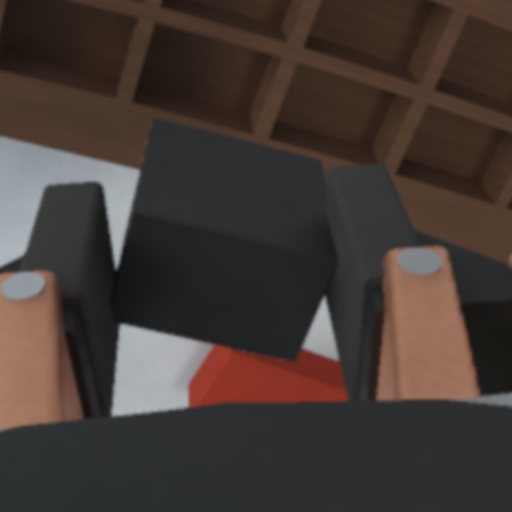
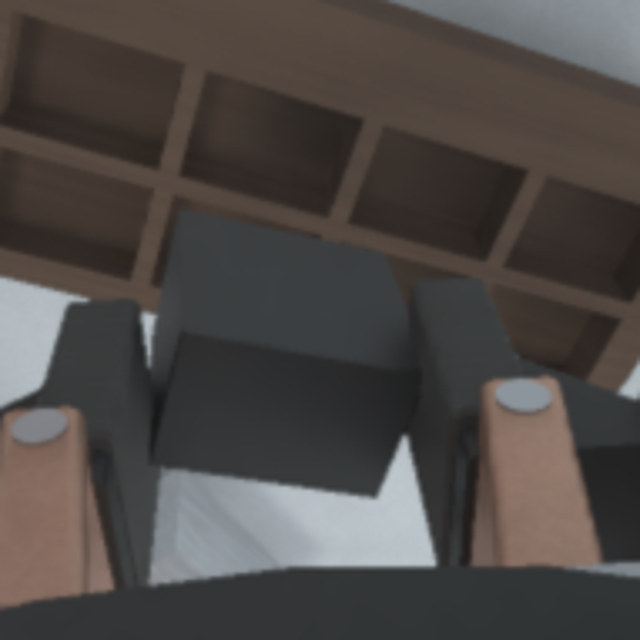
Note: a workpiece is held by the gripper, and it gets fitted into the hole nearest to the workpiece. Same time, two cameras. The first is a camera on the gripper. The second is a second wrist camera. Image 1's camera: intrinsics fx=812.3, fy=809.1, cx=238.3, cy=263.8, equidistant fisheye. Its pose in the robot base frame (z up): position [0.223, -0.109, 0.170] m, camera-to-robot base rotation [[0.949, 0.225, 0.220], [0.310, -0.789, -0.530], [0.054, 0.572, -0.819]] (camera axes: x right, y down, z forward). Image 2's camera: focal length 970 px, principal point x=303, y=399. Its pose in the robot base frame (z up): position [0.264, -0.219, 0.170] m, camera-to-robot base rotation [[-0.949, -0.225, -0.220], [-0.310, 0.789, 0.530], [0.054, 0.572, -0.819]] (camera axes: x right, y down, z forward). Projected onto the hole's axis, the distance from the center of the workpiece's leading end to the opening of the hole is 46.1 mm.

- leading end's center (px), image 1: x=222, y=187
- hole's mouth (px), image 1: x=205, y=79
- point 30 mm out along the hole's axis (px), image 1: x=209, y=146
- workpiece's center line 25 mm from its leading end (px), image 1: x=219, y=284
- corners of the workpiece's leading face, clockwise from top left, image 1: x=153, y=116, x=321, y=159, x=286, y=252, x=128, y=214
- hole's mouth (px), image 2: x=270, y=148
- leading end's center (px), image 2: x=266, y=292
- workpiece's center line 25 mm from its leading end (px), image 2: x=285, y=412
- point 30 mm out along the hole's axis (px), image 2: x=276, y=227
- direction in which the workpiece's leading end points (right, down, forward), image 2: [-0.11, -0.58, 0.81]
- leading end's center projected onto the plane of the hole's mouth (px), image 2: x=260, y=155
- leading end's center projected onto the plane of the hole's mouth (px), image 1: x=214, y=74
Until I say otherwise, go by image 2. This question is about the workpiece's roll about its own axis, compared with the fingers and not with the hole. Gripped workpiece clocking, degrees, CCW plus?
-18°
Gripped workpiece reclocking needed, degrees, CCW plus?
+18°
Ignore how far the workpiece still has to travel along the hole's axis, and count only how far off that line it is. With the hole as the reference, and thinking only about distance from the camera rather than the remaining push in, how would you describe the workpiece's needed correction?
Closer to the camera
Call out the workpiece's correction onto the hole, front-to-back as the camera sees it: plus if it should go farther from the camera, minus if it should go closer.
-1 mm
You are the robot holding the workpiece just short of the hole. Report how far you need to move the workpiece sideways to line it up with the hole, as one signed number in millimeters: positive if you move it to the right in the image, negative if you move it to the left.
+2 mm
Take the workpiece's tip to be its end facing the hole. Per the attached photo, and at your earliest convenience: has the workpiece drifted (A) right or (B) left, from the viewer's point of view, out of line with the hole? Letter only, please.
B
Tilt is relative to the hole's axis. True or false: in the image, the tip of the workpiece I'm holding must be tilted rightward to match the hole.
True
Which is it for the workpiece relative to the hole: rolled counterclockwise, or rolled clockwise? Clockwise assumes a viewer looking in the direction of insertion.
counterclockwise
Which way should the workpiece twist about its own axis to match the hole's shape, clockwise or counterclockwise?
clockwise
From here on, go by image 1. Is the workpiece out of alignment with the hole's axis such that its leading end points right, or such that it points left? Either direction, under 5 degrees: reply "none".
none
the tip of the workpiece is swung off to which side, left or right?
right
